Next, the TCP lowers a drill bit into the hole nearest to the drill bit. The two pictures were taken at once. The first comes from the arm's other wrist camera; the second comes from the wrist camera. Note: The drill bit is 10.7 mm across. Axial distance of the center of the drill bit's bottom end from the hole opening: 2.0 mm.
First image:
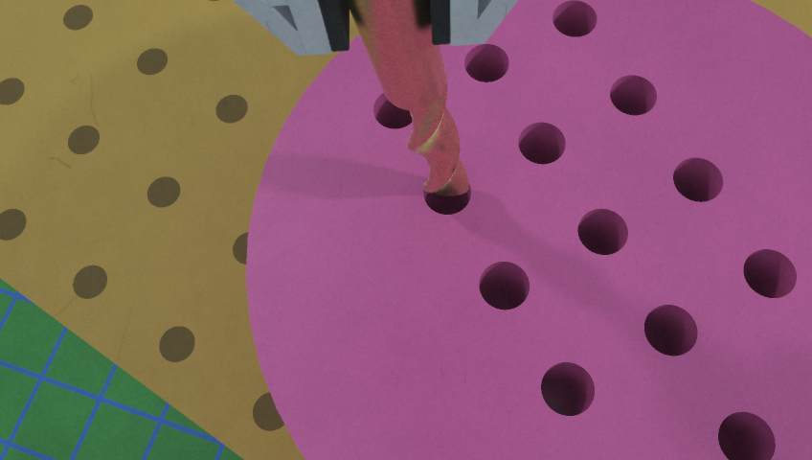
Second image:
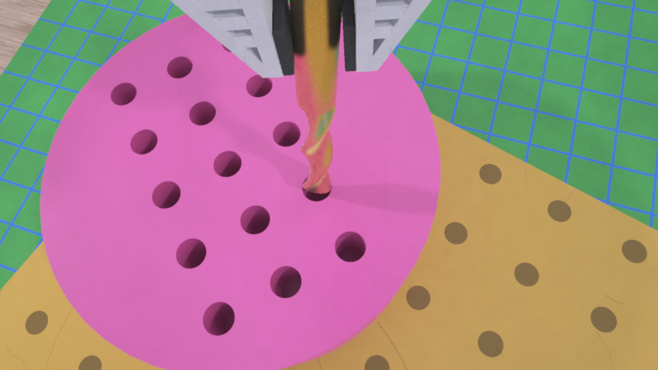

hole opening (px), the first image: [447, 192]
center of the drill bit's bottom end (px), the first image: [446, 186]
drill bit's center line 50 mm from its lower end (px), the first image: [418, 95]
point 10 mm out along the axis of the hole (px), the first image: [446, 175]
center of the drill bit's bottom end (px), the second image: [316, 187]
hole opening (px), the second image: [316, 187]
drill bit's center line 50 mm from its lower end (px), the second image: [316, 110]
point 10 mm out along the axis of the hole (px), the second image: [314, 178]
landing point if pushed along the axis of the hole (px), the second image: [317, 189]
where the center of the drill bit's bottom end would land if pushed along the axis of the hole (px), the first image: [446, 189]
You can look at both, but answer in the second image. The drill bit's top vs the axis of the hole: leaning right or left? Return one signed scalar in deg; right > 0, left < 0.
6
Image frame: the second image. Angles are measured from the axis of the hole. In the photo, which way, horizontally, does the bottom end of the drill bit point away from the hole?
Left
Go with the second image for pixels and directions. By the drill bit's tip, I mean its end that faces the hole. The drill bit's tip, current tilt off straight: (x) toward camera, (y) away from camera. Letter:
x
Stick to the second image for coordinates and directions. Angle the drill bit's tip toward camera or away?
away
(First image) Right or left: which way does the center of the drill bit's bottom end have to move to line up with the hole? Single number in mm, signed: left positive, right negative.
0
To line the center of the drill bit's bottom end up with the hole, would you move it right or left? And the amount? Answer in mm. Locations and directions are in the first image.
0 mm
